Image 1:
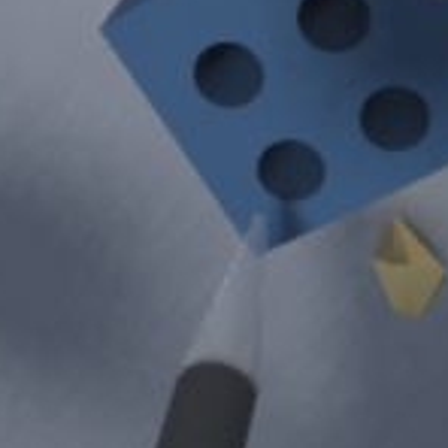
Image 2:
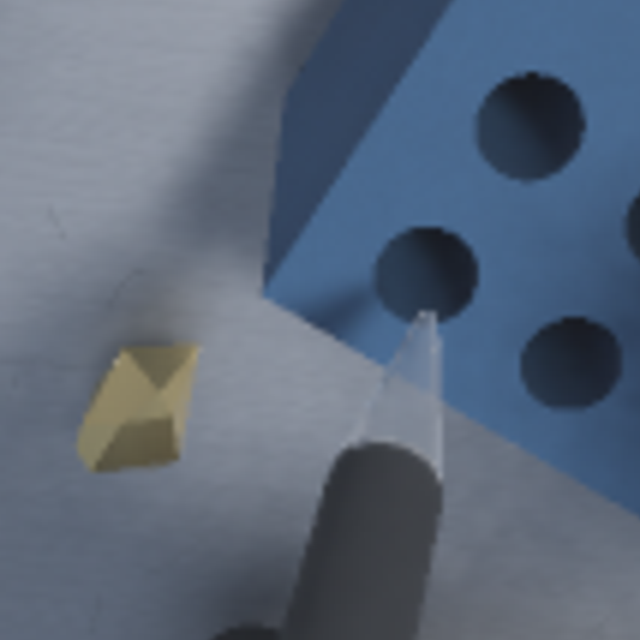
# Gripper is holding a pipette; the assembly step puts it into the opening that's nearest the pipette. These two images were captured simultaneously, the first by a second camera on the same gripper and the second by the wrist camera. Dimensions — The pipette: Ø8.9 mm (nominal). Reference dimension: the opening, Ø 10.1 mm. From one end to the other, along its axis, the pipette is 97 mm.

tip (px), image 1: (261, 219)
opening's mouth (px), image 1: (291, 171)
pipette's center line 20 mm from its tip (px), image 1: (234, 322)
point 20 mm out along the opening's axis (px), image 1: (277, 243)
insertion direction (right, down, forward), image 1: [0.20, -0.40, 0.89]
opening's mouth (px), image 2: (426, 276)
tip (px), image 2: (427, 319)
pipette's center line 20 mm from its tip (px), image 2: (400, 426)
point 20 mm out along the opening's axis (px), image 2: (431, 367)
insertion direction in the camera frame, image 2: [0.02, -0.56, 0.83]
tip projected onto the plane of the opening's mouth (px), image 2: (423, 249)
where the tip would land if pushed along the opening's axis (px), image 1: (273, 164)

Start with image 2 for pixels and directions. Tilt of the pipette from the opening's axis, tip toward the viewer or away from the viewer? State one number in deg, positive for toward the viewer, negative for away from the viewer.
1

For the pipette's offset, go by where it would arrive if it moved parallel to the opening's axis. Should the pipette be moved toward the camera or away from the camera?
away from the camera

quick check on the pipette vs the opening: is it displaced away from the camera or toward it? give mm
toward the camera, 3 mm

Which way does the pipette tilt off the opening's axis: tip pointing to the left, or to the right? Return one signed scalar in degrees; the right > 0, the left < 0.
7

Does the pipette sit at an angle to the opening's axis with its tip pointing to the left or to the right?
right

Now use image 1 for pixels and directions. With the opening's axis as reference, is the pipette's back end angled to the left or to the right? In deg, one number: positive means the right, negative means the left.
-1
